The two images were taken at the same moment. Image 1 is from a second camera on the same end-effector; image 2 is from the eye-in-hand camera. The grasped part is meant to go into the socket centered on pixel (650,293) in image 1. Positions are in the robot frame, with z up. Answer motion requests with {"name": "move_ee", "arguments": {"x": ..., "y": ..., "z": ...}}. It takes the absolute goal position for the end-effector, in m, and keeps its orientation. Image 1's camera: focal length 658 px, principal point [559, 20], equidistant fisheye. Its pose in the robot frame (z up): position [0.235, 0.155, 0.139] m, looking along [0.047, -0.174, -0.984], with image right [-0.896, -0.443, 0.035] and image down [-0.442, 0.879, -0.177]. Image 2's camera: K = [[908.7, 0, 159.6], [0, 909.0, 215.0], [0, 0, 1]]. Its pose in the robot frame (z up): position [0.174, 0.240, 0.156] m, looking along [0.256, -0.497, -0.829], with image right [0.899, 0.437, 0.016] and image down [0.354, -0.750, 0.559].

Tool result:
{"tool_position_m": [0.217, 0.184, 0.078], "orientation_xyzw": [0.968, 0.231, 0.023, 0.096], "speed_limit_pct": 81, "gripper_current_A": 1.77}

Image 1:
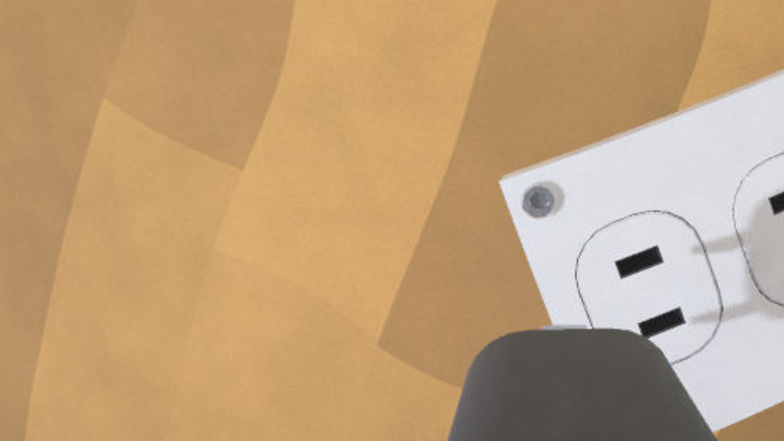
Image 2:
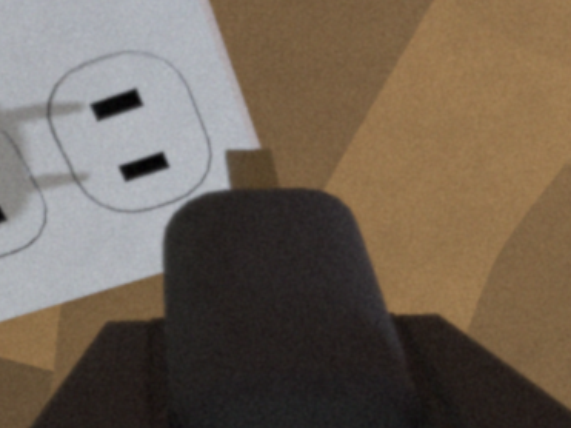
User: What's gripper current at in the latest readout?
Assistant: 1.77 A
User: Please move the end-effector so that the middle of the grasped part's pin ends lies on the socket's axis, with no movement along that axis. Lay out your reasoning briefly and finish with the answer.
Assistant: Now at [0.217, 0.184, 0.078]
Move by [-0.013, -0.012, 0.000]
x: 0.217 - 0.013 = 0.204
y: 0.184 - 0.012 = 0.172
z: 0.078 + 0.000 = 0.078
So: {"name": "move_ee", "arguments": {"x": 0.204, "y": 0.172, "z": 0.078}}
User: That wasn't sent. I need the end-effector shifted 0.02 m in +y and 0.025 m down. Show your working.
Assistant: Now at [0.217, 0.184, 0.078]
Move by [0.000, 0.020, -0.025]
x: 0.217 + 0.000 = 0.217
y: 0.184 + 0.020 = 0.204
z: 0.078 - 0.025 = 0.053
So: {"name": "move_ee", "arguments": {"x": 0.217, "y": 0.204, "z": 0.053}}
